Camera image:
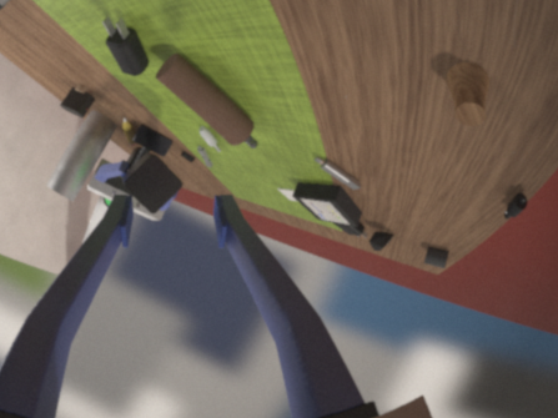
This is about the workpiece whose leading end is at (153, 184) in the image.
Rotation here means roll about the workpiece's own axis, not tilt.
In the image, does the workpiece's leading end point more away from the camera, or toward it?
toward
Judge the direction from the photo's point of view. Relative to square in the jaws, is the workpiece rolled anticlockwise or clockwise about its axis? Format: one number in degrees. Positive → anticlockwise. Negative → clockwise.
-19
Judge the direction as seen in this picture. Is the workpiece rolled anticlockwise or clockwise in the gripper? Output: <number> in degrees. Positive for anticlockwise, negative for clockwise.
-19
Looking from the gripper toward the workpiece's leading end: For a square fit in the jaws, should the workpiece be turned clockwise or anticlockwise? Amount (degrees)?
clockwise, 19°
